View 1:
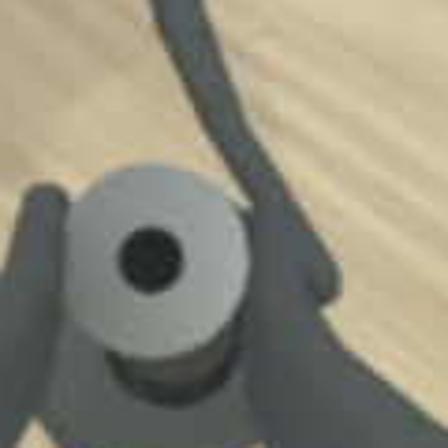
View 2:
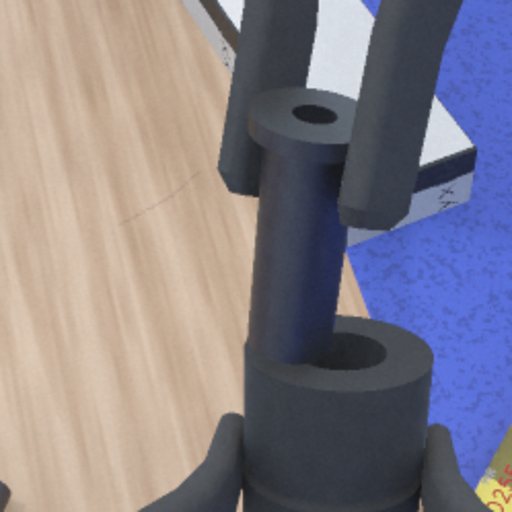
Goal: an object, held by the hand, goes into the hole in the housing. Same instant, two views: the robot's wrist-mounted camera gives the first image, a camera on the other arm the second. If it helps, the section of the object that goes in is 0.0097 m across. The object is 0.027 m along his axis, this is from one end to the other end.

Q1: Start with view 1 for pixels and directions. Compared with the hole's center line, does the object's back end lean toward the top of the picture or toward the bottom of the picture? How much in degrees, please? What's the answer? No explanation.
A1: up, 6°

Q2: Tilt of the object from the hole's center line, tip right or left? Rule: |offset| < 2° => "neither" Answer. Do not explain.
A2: right

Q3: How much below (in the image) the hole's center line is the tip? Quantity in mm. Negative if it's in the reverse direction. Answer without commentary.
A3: -6

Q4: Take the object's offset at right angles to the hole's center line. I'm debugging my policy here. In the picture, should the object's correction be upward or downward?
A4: Downward
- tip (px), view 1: x=208, y=266
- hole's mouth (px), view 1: x=173, y=339
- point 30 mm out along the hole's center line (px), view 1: x=174, y=398
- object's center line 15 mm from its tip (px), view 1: x=179, y=263
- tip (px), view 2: x=289, y=339
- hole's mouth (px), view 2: x=339, y=350
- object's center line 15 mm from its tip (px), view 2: x=302, y=222
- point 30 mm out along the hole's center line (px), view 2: x=353, y=88
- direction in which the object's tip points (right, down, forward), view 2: [-0.14, 0.75, 0.64]
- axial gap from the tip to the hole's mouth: 3 mm
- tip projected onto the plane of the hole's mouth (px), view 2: x=289, y=360
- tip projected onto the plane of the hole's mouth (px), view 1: x=208, y=263

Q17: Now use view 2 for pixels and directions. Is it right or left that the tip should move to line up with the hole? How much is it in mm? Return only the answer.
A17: right, 6 mm

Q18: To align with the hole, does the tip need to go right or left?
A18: right
